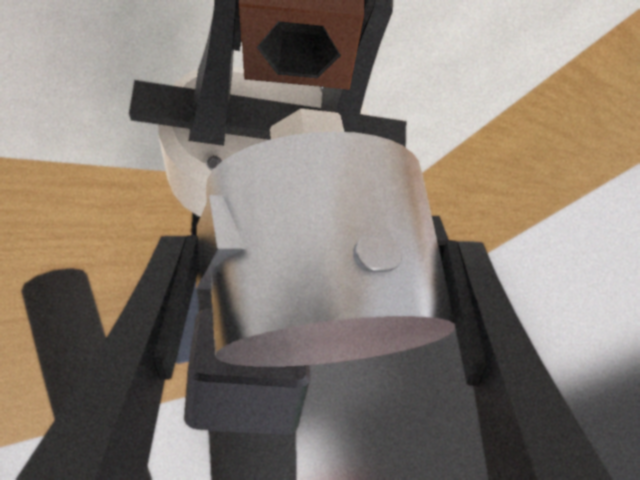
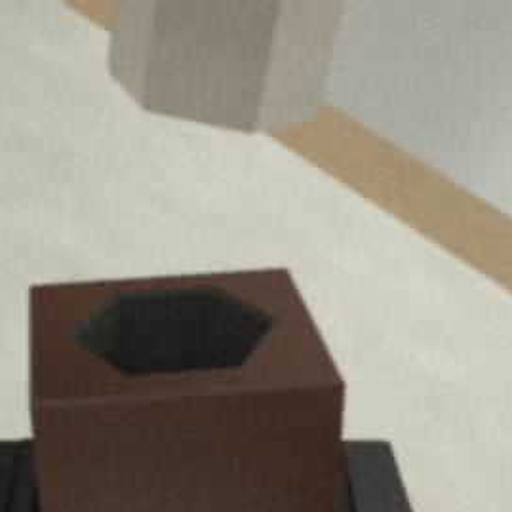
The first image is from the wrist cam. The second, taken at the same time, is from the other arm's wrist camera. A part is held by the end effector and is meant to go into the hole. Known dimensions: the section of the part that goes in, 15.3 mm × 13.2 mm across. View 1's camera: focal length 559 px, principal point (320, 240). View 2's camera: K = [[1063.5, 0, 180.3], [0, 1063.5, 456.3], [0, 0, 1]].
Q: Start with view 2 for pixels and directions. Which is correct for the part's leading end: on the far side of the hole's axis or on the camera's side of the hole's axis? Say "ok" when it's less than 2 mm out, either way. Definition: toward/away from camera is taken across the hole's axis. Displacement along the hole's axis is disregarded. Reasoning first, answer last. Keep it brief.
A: View 2: tip at (210, 97), hole at (173, 326)
View 1: tip at (308, 130), hole at (299, 51)
Let g be the gap along the axis, d the offset away from view 2's camera, and s the offset to the right in view 2
s ≈ 3.1 mm
In view 2 it looks 16.0 mm out along the axis: 0.89 g + 0.45 d - 0.01 s = 16.0
In view 1 it looks 13.9 mm out along the axis: 0.73 g - 0.68 d + 0.07 s = 13.9
Solving: g = 18.3 mm, d = -0.5 mm
So: ok

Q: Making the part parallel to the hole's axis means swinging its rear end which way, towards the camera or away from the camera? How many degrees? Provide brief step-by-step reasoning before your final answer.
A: If it were straight, the part would be seen about 75° from end-on
It's seen about 74° from end-on
Its rear end leans 75 - 74 = 1° towards the camera, so its tip points away from the camera
So: Away, 1°

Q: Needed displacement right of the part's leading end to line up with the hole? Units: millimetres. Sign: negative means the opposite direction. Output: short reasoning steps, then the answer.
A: Tip at (210, 97), hole at (173, 326)
Gap along the axis ≈ 18.3 mm
Pushed straight in, it lands at (211, 329)
Its miss has a component of 38.5 px right
Scale that way ≈ 12.43 px/mm
Offset = 38.5 / 12.43 = 3.1 mm
So: -3.1

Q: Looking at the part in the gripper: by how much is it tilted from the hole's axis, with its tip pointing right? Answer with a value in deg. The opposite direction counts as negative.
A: -11

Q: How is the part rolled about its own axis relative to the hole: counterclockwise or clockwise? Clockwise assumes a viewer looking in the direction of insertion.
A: Clockwise
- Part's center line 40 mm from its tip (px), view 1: (336, 336)
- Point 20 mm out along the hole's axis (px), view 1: (291, 133)
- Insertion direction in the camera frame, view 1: [0.05, -0.91, 0.42]
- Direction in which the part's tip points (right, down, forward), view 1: [-0.12, -0.92, 0.36]
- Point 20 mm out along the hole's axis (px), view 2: (166, 71)
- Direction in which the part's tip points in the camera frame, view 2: [-0.16, 0.81, 0.57]
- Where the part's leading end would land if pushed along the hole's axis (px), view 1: (313, 56)

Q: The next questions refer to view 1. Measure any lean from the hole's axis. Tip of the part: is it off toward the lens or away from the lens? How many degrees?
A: Toward the lens, 3°

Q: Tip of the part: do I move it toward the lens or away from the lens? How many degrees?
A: Away from the lens, 3°
